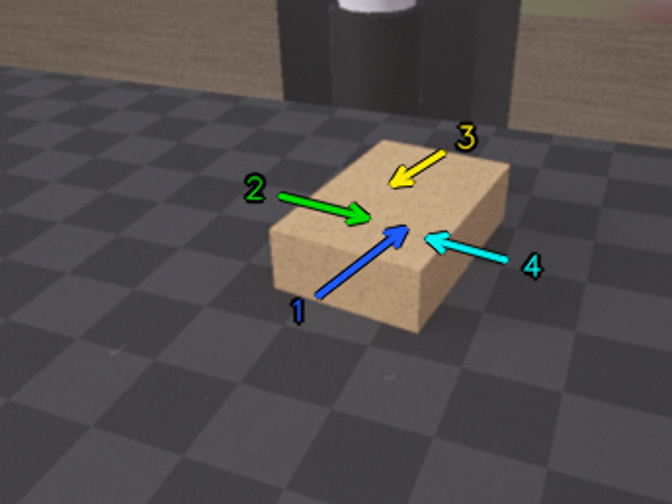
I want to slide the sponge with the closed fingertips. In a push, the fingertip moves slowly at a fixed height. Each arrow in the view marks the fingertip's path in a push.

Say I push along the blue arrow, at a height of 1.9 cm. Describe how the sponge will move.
It slides, and turns counterclockwise by about 10° (seen from above).
